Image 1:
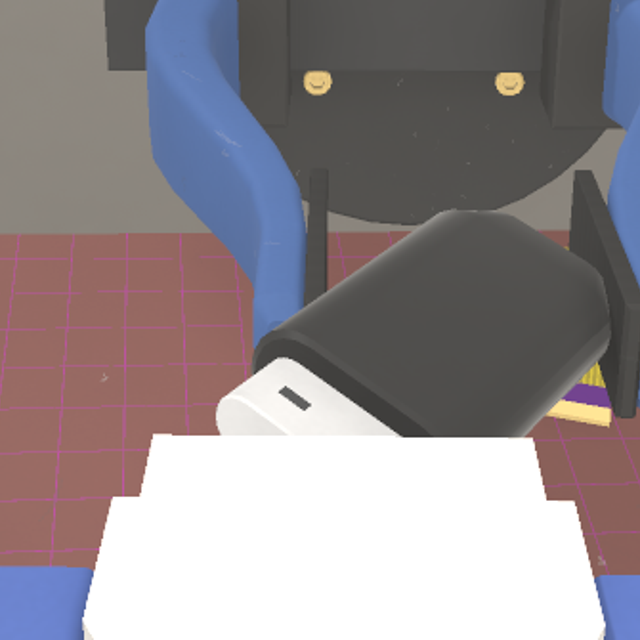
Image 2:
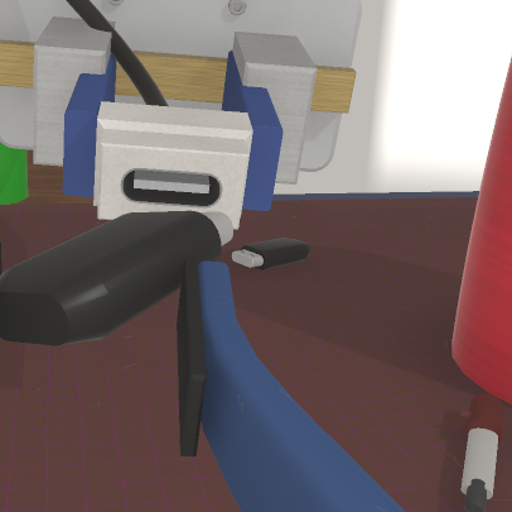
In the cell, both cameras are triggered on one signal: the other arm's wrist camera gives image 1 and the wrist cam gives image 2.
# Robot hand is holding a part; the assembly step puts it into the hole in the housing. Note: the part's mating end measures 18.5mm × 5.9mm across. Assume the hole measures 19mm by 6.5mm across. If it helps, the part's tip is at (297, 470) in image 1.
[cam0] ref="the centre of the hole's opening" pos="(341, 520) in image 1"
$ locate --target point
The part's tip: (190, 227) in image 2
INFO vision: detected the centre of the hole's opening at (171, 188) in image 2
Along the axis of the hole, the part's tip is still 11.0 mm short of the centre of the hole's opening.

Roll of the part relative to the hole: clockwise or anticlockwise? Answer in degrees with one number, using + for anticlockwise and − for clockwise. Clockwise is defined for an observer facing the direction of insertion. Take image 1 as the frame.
19

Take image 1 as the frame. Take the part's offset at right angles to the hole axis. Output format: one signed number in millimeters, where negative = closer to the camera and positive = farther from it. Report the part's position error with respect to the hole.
3

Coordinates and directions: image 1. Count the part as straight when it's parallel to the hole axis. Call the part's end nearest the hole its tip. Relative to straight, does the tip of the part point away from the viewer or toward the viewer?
away

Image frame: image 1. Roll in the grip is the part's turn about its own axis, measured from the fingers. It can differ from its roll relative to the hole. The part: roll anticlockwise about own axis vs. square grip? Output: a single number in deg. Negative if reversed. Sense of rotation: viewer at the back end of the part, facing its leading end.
18

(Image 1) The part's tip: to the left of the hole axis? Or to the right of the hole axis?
Left
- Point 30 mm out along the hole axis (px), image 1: (341, 328)
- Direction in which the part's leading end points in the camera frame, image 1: [-0.57, 0.34, -0.74]
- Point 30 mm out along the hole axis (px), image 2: (173, 257)
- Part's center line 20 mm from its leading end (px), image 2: (126, 262)
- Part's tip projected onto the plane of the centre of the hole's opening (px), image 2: (188, 204)
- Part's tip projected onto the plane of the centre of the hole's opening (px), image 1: (293, 552)

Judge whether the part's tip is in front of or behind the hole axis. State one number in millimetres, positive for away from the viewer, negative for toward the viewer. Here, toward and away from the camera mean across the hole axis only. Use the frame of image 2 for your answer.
4

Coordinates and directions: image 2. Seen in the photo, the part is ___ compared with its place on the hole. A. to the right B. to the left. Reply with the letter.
A

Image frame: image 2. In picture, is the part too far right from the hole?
Yes
